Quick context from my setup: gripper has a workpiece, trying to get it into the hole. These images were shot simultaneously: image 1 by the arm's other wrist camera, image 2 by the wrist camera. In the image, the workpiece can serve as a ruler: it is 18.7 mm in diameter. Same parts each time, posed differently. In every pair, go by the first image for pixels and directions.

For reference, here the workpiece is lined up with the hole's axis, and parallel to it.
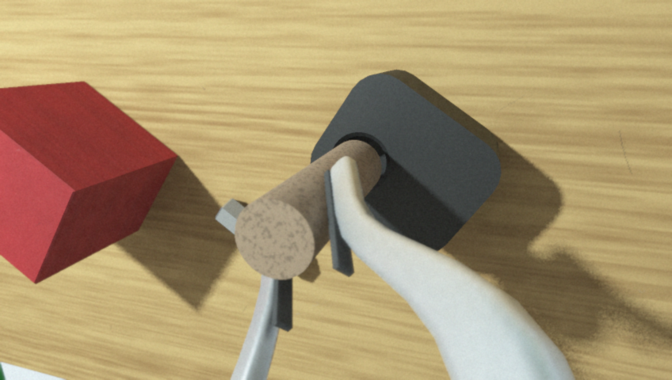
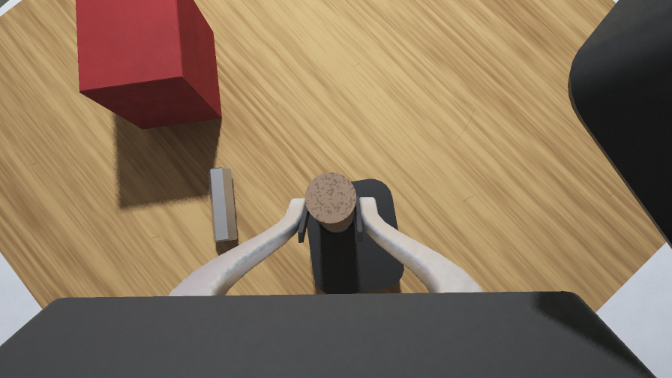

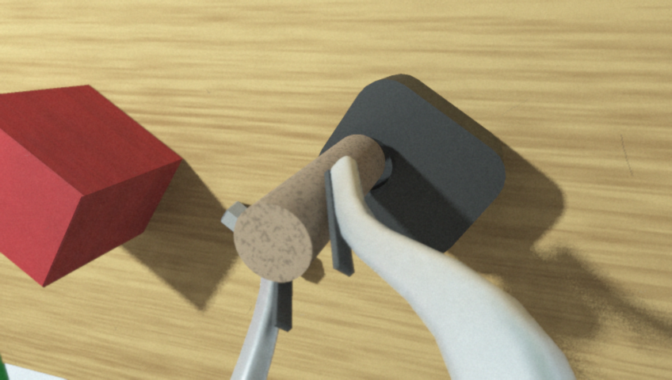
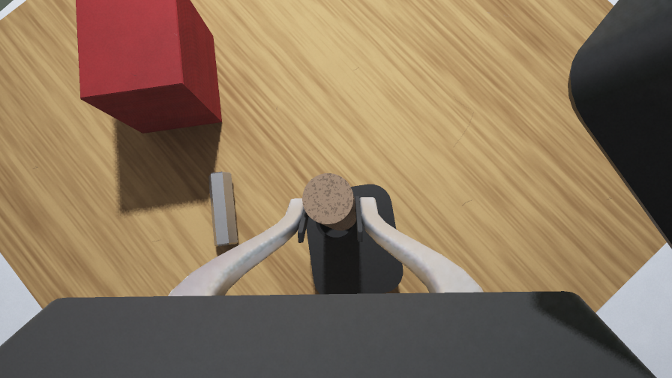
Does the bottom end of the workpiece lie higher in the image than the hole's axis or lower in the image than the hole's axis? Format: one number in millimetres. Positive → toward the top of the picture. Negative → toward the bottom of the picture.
4.1
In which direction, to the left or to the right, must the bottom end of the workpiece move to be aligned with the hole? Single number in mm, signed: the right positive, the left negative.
0.6
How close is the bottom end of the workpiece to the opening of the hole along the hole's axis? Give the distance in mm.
8.0 mm

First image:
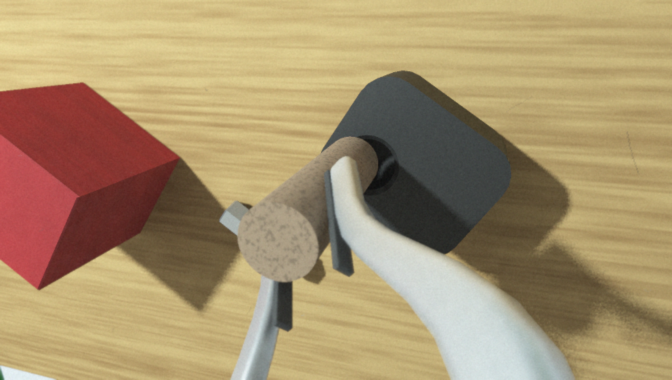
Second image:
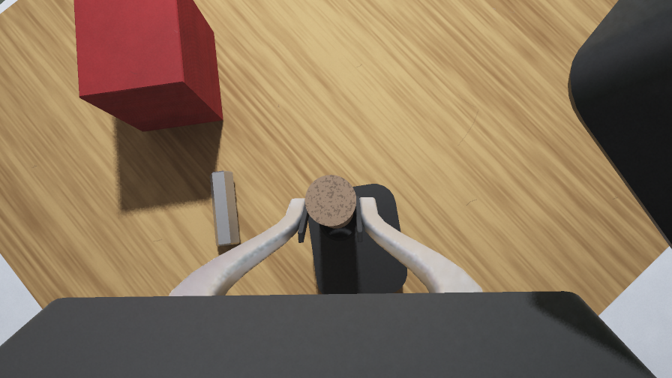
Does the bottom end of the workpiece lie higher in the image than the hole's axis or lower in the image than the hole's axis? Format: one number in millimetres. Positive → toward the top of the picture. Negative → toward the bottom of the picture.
2.0
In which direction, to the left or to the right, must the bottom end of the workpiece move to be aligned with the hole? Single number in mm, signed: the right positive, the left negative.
4.7
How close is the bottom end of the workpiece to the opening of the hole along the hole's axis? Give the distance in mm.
5.0 mm

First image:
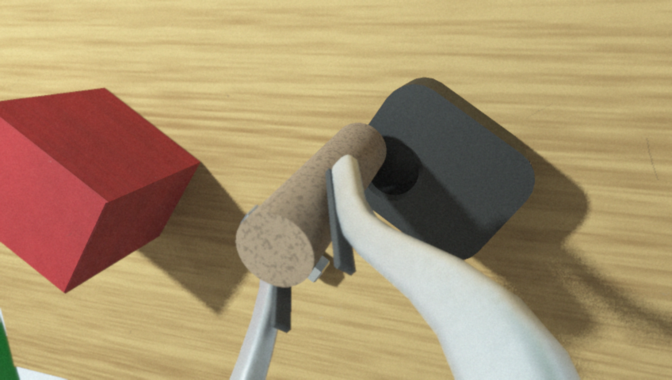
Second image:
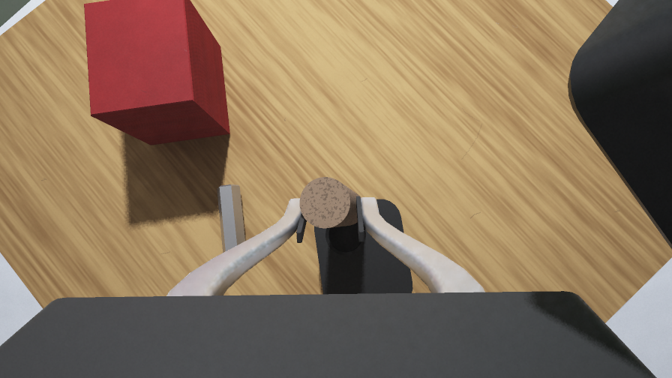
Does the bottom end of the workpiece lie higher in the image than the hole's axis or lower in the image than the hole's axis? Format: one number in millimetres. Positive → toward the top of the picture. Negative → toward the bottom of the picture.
9.9
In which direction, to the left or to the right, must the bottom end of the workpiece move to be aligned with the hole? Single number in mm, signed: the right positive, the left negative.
9.9
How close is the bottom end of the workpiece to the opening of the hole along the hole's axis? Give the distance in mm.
9.8 mm

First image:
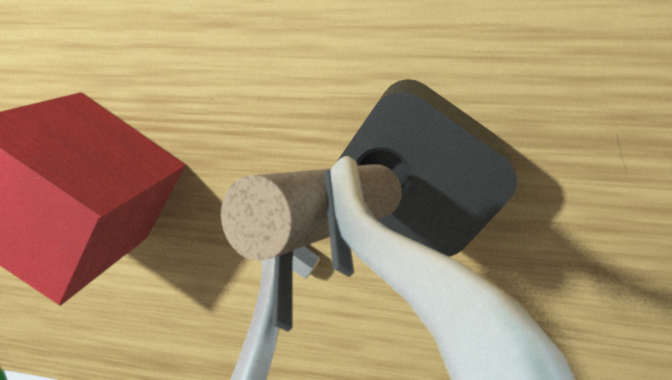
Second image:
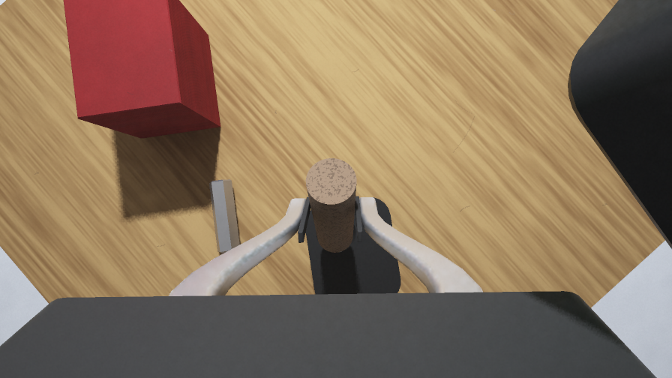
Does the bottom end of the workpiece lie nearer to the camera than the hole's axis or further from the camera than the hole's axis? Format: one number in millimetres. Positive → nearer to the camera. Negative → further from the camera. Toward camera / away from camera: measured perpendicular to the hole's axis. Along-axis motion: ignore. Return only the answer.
0.0
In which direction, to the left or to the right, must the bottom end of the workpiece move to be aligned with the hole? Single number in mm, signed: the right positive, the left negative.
0.0
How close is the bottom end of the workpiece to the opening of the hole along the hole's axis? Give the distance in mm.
16.1 mm
